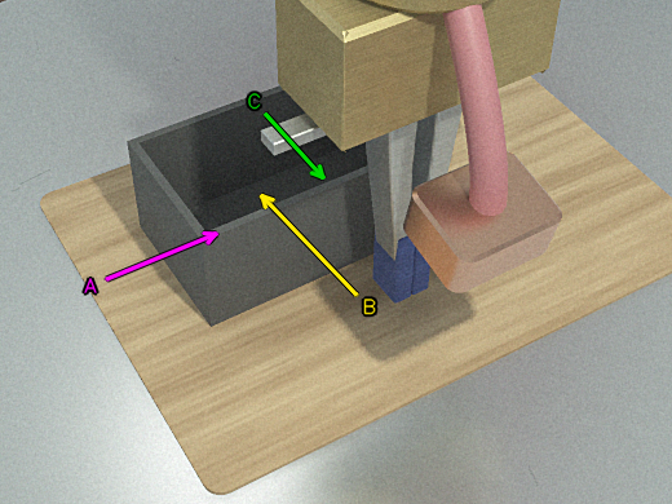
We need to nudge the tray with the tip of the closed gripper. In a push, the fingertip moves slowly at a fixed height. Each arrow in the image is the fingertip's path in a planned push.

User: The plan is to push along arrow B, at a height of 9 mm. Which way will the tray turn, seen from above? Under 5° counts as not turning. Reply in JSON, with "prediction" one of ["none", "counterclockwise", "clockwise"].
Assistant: {"prediction": "none"}
